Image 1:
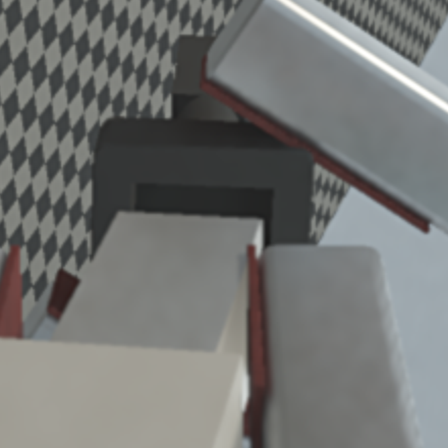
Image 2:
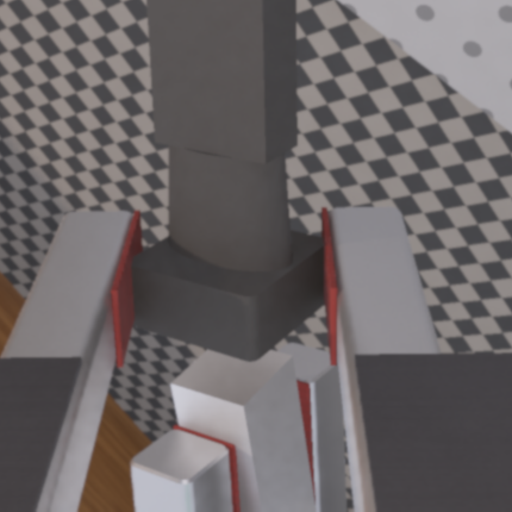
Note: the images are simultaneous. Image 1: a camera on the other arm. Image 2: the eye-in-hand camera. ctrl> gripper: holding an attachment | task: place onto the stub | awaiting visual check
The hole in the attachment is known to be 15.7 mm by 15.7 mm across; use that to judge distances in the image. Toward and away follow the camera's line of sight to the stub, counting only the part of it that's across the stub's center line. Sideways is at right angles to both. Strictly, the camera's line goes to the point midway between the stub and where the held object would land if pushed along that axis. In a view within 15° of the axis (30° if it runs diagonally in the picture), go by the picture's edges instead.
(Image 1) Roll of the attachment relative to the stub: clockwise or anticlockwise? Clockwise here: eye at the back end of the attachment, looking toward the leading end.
anticlockwise

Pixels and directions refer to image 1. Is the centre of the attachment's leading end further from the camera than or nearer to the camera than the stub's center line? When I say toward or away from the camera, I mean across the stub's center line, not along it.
further

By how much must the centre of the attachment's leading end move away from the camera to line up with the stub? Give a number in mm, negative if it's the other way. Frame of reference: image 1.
-2

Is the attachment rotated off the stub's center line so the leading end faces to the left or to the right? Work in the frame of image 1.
right

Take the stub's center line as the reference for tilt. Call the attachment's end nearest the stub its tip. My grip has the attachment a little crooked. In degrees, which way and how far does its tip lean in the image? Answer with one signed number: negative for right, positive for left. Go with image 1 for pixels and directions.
-6°

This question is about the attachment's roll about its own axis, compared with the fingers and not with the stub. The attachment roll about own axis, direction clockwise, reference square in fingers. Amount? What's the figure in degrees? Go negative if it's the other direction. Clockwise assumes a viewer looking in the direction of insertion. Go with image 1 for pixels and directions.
31

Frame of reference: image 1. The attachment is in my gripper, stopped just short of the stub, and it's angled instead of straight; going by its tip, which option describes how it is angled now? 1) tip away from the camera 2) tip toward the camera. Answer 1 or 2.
2

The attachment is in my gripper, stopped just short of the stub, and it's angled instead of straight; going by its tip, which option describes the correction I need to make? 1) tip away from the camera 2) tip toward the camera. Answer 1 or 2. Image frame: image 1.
1
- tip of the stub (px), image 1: (190, 282)
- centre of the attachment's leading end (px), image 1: (199, 252)
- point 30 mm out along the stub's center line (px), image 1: (230, 183)
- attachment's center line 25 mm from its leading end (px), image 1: (205, 184)
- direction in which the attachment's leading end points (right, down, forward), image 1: [-0.03, 0.30, -0.95]
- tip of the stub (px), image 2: (231, 369)
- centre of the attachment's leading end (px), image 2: (231, 312)
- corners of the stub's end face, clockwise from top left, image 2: (170, 383), (221, 336), (292, 355), (243, 406)
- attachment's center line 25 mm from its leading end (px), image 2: (226, 171)
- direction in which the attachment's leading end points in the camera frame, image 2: [0.03, 0.94, 0.35]
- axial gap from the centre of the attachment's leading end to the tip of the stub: 11 mm
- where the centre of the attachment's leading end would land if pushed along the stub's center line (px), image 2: (241, 369)
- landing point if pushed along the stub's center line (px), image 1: (183, 293)

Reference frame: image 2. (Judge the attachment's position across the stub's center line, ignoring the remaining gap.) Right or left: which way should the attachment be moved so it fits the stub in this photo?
left

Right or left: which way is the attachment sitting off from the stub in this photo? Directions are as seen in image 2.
right
